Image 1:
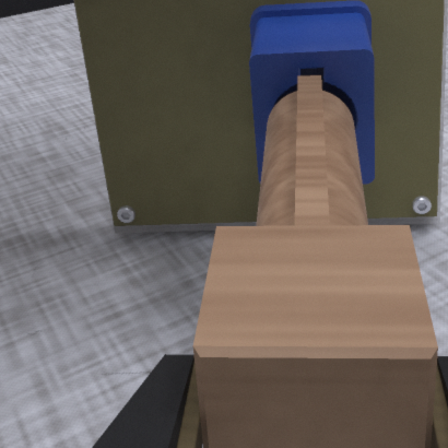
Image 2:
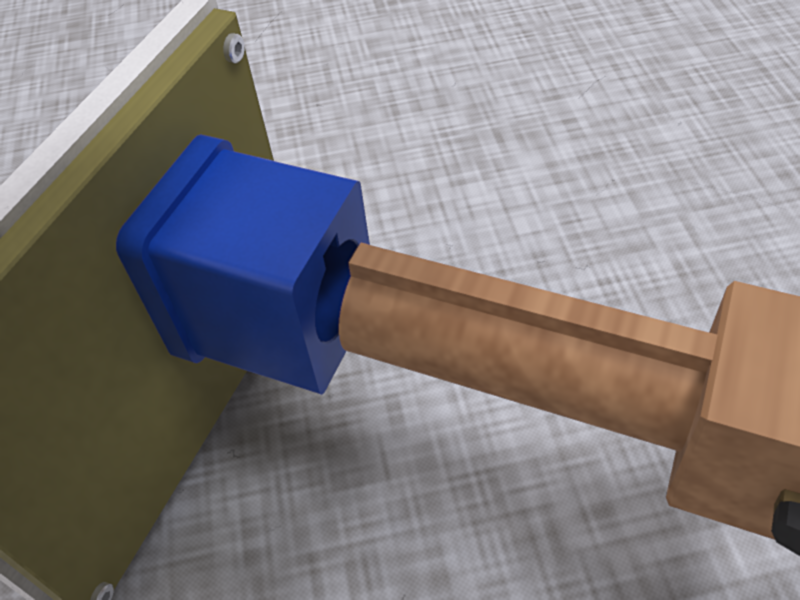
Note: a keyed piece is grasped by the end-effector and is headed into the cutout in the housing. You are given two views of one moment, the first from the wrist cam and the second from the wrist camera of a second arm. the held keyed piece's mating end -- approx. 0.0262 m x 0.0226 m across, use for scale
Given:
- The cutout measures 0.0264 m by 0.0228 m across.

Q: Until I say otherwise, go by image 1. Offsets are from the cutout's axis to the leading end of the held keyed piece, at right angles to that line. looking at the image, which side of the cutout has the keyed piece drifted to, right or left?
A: left
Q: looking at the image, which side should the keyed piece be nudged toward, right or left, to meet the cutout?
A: right
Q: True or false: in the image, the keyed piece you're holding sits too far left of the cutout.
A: True
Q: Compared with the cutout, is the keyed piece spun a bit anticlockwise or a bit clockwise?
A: clockwise
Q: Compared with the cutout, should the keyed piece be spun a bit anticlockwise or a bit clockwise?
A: anticlockwise
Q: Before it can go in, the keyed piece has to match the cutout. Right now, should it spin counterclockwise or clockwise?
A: counterclockwise
